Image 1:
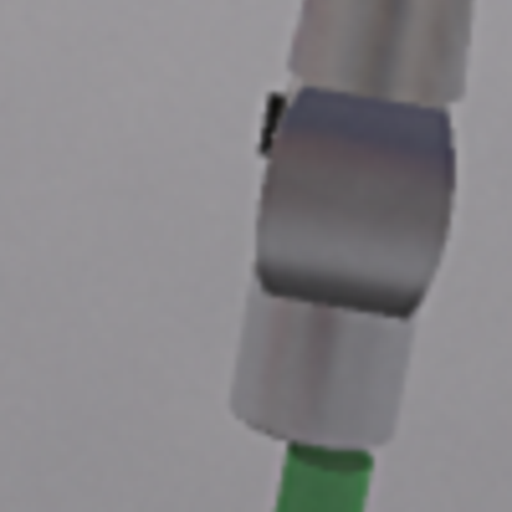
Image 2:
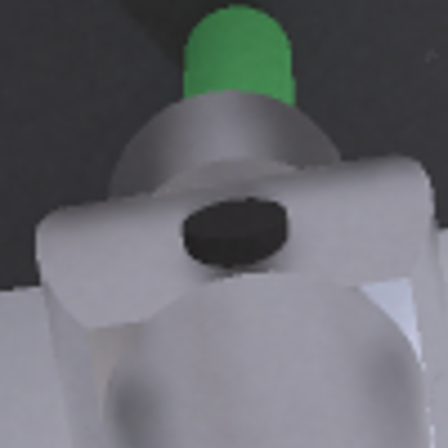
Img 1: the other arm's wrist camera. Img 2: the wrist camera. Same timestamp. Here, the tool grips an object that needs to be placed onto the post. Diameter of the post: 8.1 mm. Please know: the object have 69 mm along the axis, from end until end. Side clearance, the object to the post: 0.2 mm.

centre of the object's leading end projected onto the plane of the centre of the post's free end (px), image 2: [229, 187]
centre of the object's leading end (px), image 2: [229, 204]
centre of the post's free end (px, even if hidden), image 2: [240, 219]
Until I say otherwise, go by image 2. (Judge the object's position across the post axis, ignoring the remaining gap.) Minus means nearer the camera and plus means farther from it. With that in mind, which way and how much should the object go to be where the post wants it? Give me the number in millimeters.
+2.2 mm
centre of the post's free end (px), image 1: [330, 453]
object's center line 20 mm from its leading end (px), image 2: [250, 327]
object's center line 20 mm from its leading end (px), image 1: [350, 208]
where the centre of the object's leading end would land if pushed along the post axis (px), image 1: [305, 450]
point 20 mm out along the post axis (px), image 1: [369, 247]
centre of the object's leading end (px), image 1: [311, 419]
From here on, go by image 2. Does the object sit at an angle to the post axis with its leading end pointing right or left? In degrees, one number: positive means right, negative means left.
-3
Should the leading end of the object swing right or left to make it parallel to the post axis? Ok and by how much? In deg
3 degrees right
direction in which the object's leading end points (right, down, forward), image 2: [-0.04, -0.23, 0.97]
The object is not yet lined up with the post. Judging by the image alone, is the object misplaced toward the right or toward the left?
Toward the left
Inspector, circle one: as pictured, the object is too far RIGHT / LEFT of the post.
Left
